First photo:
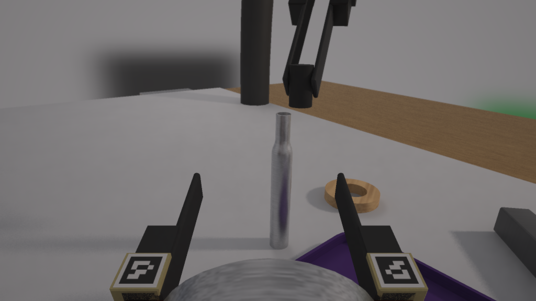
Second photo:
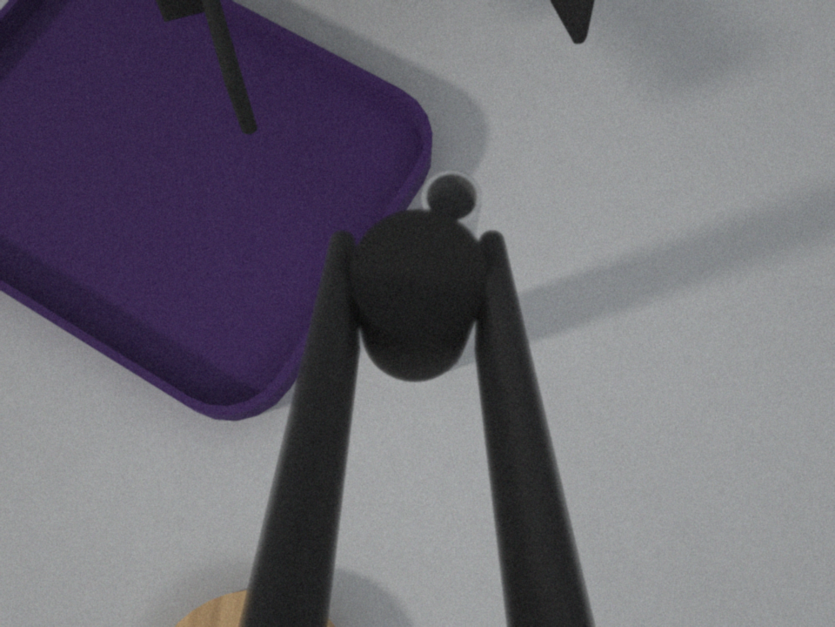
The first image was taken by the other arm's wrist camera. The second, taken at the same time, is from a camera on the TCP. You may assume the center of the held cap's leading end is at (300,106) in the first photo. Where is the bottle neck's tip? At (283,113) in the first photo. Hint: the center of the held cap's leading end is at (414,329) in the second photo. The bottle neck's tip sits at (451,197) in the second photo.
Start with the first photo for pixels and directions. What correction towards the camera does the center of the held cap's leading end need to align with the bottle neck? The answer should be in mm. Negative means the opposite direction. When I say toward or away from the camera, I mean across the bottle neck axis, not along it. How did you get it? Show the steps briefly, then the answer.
The first photo: leading end at (300,106), bottle neck at (283,113)
The second photo: leading end at (414,329), bottle neck at (451,197)
Let g be the gap along the axis, d the offset away from the first photo's camera, and s the offset to the right in the first photo
s ≈ 11.2 mm
In the first photo it looks 5.6 mm out along the axis: 0.97 g + 0.24 d - 0.01 s = 5.6
In the second photo it looks -20.6 mm out along the axis: 0.42 g - 0.85 d - 0.3 s = -20.6
Solving: g = 0.8 mm, d = 20.7 mm
Answer: 20.7
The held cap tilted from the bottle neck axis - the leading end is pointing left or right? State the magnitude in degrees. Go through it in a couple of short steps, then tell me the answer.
Leading end at (300,106)
20 mm back along its center line: (301,77)
If it were straight, that would be at (301,77)
The difference has a component of 0.4 px left
At about 1.45 px/mm, that's 0.4 / 1.45 = 0.3 mm
Its rear end leans asin(0.3 / 20) = 1° that way, so its leading end points right
Answer: right, 1 degree
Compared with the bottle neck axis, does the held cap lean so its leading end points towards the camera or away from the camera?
towards
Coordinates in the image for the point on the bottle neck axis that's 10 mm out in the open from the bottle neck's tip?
(284,98)
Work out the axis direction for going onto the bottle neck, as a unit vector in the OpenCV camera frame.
[-0.02, 0.93, 0.36]
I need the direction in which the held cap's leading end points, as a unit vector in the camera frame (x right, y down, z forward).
[-0.01, 0.95, 0.33]
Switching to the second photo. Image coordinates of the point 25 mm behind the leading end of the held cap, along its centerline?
(418,282)
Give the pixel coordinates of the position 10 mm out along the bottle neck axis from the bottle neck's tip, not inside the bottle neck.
(454,169)
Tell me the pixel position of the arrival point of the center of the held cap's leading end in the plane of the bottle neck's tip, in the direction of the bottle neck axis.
(414,330)
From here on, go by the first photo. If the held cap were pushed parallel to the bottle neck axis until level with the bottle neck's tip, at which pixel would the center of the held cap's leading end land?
(300,107)
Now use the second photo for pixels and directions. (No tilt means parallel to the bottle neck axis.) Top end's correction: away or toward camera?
away
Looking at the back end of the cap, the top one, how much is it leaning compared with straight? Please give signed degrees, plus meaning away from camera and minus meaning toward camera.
-2°
